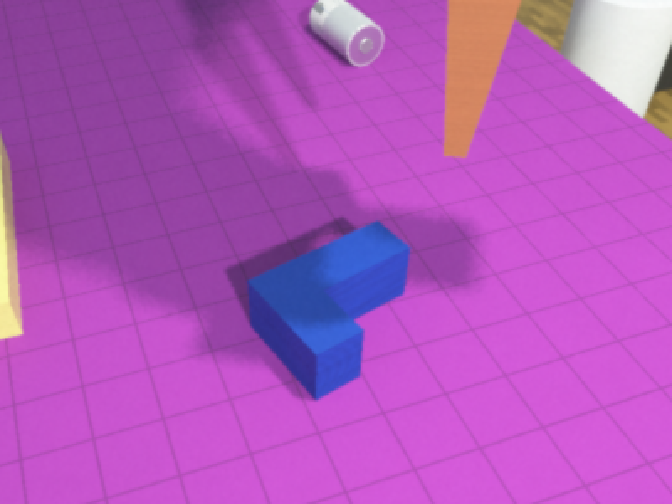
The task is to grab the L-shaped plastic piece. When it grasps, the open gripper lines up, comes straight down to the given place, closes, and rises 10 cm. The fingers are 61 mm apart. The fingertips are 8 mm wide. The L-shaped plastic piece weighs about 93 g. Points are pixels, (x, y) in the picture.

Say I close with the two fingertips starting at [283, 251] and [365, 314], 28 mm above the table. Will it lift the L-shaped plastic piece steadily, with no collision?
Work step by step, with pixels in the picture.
Way in: clear.
The fingers overlap it by 5 mm from their tips.
Width at the pads: 27 mm
Once gripped, the pads press on it about 5° from head-on.
Weight: about 93 g
Center of mass: [326, 303], 9 mm horizontally from the middle of where it's gripped
The pads can hold that.
Answer: Yes.
